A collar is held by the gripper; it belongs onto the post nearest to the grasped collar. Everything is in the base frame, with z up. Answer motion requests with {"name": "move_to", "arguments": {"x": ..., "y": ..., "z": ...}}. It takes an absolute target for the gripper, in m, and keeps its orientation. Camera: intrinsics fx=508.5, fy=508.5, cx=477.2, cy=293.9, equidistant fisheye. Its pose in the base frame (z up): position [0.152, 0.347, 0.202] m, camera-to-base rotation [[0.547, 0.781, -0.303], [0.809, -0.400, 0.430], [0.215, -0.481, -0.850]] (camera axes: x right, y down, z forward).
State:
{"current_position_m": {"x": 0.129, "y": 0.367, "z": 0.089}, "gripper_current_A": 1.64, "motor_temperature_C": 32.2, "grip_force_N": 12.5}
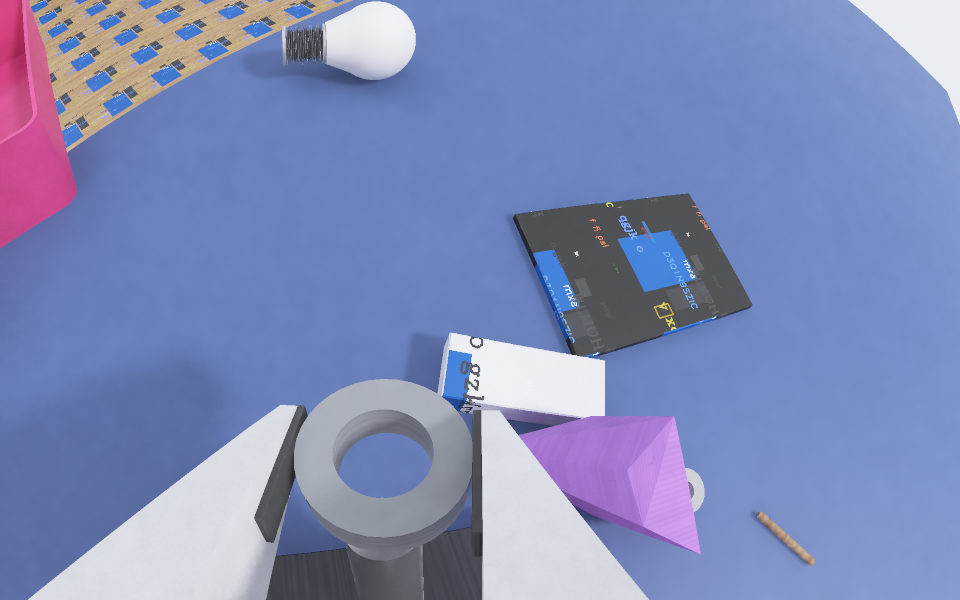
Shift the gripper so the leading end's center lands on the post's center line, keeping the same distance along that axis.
{"name": "move_to", "arguments": {"x": 0.127, "y": 0.365, "z": 0.088}}
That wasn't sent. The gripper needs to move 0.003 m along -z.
{"name": "move_to", "arguments": {"x": 0.129, "y": 0.367, "z": 0.086}}
